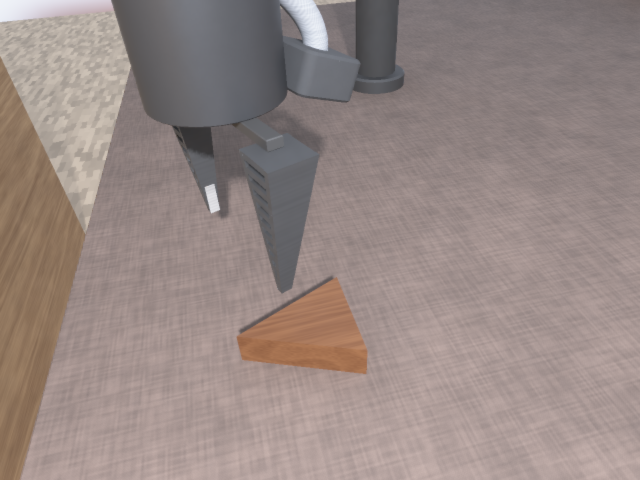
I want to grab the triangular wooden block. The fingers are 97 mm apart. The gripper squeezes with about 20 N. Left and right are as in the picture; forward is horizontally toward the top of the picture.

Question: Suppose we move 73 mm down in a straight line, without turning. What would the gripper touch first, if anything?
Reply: The triangular wooden block
